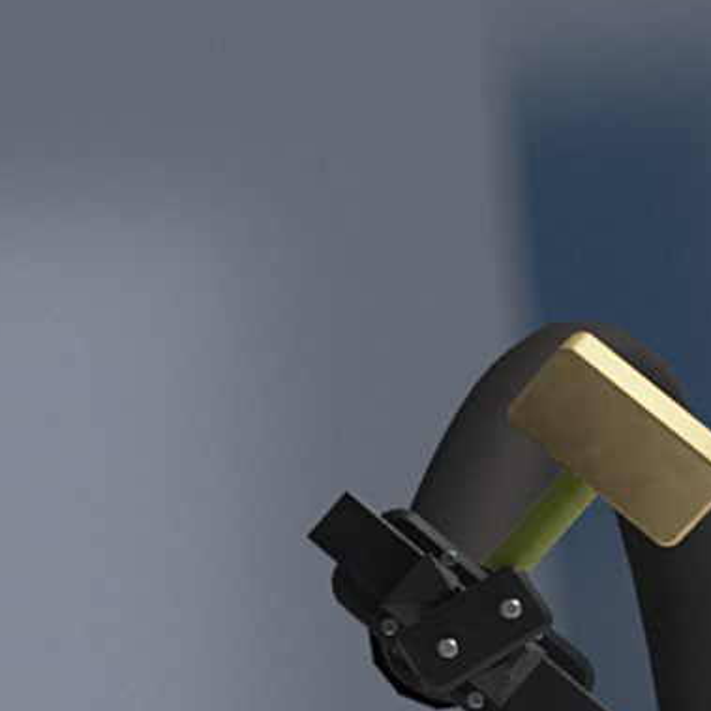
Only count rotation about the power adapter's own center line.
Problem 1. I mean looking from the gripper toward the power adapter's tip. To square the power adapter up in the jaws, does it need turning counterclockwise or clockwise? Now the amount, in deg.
Clockwise, 16 degrees
